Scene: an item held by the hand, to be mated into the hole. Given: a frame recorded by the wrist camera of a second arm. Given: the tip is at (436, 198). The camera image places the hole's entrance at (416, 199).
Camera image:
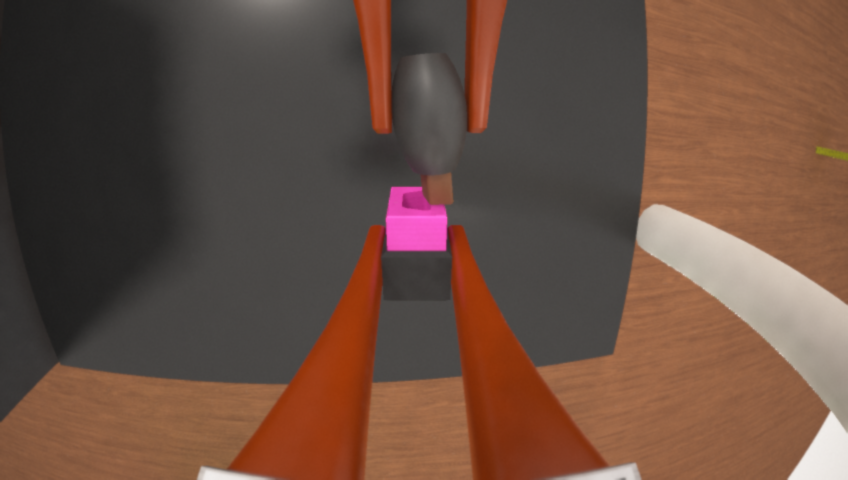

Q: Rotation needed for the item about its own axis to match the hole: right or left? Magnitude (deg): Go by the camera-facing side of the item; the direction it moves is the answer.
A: Left, 11 degrees
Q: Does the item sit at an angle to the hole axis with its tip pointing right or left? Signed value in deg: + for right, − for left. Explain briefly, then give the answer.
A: Tip at (436, 198)
30 mm back along its center line: (425, 81)
If it were straight, that would be at (438, 80)
The difference has a component of 12.6 px left
At about 4.21 px/mm, that's 12.6 / 4.21 = 3.0 mm
Its rear end leans asin(3.0 / 30) = 6° that way, so its tip points right
Answer: +6
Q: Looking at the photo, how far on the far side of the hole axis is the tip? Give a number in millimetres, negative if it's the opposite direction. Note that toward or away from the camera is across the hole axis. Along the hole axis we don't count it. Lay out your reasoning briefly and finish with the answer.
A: Tip at (436, 198), hole at (416, 199)
Gap along the axis ≈ 0.7 mm
Pushed straight in, it lands at (436, 200)
Its miss has a component of 0.6 px to the near side
Scale that way ≈ 1.38 px/mm
Offset = 0.6 / 1.38 = 0.4 mm
Answer: -0.4
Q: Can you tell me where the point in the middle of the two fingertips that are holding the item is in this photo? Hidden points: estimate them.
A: (429, 129)
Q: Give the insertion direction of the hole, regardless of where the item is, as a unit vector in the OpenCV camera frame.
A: [0.00, 0.89, 0.45]
